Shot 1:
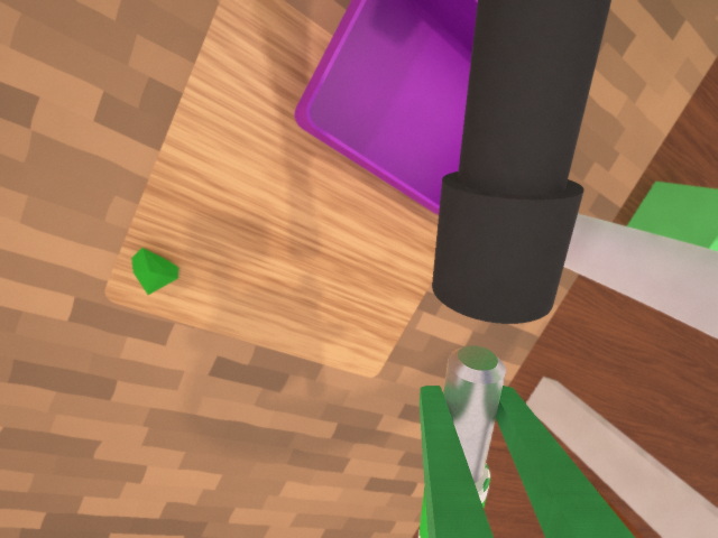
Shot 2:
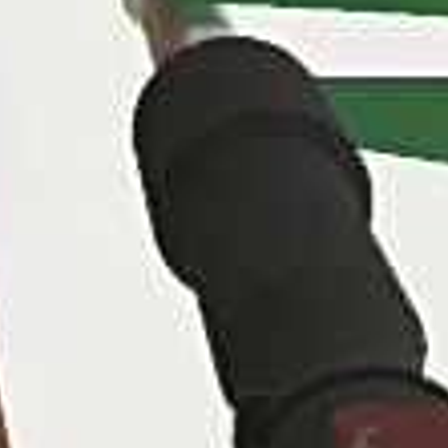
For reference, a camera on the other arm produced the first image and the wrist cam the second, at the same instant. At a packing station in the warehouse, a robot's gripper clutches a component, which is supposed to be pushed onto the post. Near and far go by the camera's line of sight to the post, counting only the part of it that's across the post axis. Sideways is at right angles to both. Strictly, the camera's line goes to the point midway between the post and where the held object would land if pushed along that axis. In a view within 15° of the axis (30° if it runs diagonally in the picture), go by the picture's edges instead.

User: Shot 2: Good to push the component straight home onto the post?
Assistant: Yes. It's lined up and straight, so slide it straight on.
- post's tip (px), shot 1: (477, 357)
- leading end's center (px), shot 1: (489, 292)
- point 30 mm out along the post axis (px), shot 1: (498, 234)
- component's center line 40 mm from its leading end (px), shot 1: (528, 75)
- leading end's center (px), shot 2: (228, 126)
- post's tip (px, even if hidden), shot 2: (205, 75)
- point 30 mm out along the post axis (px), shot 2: (242, 171)
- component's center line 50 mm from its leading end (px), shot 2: (318, 354)
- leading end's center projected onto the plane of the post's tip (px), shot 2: (208, 75)
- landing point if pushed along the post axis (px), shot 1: (478, 358)
